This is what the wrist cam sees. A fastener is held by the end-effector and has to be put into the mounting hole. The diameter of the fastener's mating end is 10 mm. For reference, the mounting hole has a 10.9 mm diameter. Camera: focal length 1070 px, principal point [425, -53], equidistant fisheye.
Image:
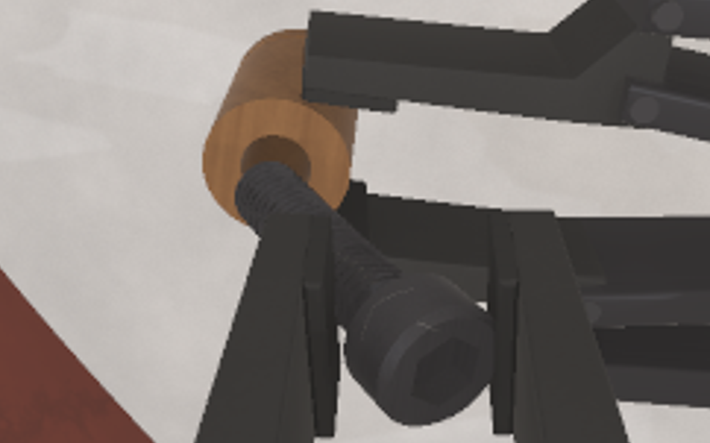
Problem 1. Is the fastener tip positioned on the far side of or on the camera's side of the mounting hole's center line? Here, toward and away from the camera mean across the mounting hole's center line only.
Camera's side

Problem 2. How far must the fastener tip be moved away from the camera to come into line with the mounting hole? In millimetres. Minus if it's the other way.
2

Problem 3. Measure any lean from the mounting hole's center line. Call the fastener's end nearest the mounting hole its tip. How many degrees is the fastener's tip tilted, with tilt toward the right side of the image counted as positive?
-29.2°

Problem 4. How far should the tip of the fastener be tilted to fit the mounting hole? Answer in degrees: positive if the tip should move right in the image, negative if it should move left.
+29.2°

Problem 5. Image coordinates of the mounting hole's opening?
[275, 167]

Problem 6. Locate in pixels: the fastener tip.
[265, 191]

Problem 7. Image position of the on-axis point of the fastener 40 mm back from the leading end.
[408, 336]

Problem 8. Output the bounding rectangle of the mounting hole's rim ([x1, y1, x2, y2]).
[240, 135, 311, 199]

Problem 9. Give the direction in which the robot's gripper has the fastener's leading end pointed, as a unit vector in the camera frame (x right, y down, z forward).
[-0.52, -0.22, 0.83]

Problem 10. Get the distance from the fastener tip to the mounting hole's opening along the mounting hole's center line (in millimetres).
12 mm

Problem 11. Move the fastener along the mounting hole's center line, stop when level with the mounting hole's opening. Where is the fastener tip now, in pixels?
[274, 156]

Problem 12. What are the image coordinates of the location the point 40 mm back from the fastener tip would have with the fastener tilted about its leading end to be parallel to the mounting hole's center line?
[219, 356]

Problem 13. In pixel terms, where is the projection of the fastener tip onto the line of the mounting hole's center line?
[266, 203]
